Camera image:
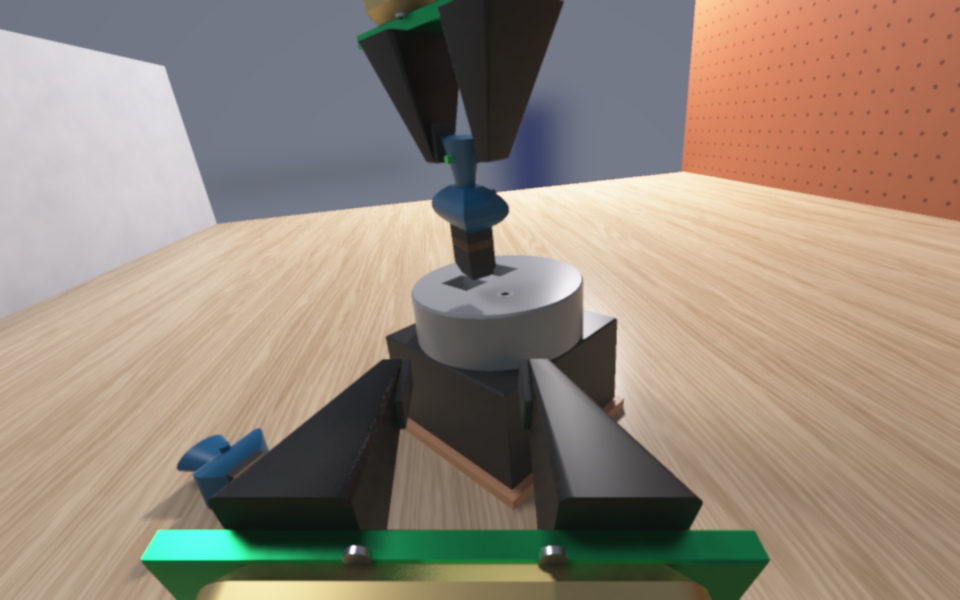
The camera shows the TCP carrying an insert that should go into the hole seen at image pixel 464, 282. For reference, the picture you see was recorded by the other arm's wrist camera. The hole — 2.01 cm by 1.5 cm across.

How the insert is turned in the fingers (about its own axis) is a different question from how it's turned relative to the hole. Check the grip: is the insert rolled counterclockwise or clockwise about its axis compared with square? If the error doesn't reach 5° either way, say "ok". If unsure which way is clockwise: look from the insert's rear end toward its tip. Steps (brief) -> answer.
Across its tip, its midline runs from (467, 276) to (484, 271)
Square in the fingers, that would run from (469, 277) to (482, 270)
So it's rolled about 17° clockwise
So: Clockwise

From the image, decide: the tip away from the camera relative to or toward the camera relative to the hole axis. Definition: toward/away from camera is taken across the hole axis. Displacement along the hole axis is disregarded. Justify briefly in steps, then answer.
Tip at (476, 274), hole at (464, 282)
Gap along the axis ≈ 10.3 mm
Pushed straight in, it lands at (478, 293)
Its miss has a component of 12.7 px toward the camera
Scale that way ≈ 0.7 px/mm
Offset = 12.7 / 0.7 = 18.1 mm
So: Toward

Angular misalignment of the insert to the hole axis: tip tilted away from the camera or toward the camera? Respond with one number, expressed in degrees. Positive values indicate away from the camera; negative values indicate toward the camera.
3

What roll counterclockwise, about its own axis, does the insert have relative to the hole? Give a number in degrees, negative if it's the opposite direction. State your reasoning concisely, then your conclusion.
Across its tip, its midline runs from (467, 276) to (484, 271)
Matched to the hole, that would run from (469, 277) to (482, 270)
So it's rolled about 17° clockwise
So: -17

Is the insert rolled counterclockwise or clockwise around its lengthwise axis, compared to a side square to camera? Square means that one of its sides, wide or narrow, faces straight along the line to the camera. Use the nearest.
Counterclockwise

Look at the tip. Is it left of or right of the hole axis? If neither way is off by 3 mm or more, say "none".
Right

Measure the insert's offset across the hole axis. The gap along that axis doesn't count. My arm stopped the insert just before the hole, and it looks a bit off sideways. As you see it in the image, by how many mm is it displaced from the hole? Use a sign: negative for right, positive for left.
-6.5 mm
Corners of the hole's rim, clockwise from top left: (441, 283), (462, 275), (487, 281), (466, 290)
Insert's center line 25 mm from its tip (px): (470, 223)
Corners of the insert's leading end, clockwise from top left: (461, 272), (478, 267), (490, 275), (473, 280)
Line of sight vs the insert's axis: 68°
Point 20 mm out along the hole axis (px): (459, 245)
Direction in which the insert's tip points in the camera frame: [0.10, 0.89, 0.44]
